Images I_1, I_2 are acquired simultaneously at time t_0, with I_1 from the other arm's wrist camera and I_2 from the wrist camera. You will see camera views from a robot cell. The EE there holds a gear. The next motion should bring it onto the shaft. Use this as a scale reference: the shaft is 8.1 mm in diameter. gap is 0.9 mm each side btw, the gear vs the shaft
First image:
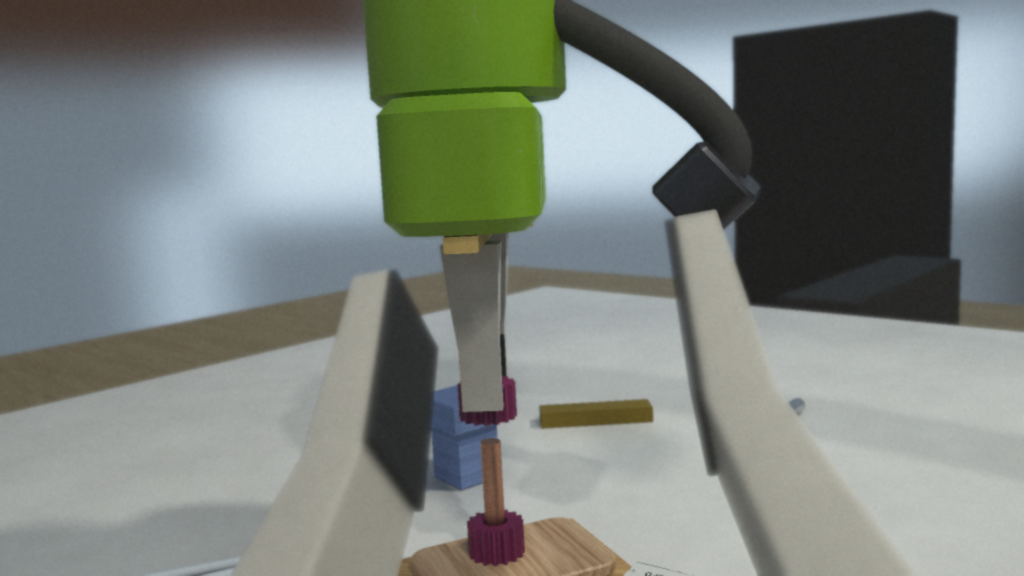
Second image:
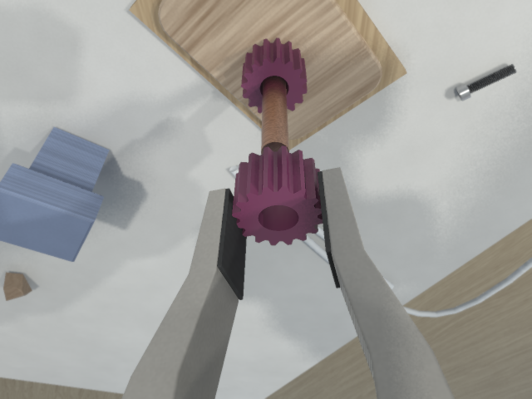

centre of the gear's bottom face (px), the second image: [278, 178]
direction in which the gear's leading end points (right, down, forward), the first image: [0.05, 0.99, 0.16]
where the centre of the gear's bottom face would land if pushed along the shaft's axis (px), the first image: [489, 442]
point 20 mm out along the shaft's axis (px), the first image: [487, 392]
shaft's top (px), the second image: [275, 152]
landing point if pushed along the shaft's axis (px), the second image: [277, 153]
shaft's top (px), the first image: [490, 441]
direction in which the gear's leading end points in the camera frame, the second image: [0.01, -0.74, 0.67]
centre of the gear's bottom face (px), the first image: [488, 416]
